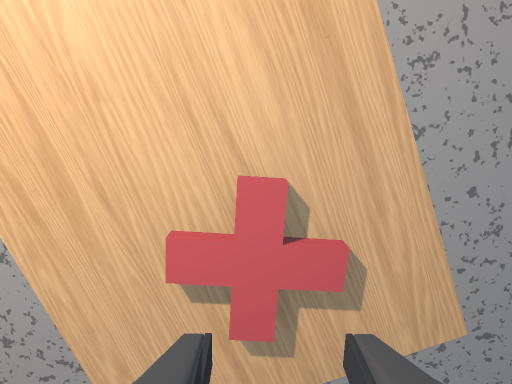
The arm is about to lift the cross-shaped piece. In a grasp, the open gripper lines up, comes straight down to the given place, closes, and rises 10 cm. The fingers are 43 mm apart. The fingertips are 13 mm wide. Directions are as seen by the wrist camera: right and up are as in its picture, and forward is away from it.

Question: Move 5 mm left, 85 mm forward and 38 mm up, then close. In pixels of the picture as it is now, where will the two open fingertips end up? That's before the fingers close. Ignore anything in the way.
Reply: (224, 213) and (295, 213)

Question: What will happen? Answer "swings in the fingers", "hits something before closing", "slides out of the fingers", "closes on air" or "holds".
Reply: holds

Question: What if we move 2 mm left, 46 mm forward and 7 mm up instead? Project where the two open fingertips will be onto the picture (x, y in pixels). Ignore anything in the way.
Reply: (221, 284) and (312, 285)

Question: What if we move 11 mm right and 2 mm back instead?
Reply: (245, 351) and (378, 352)

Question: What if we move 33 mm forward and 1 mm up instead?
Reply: (223, 307) and (322, 308)

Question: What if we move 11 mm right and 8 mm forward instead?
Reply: (248, 336) and (369, 337)
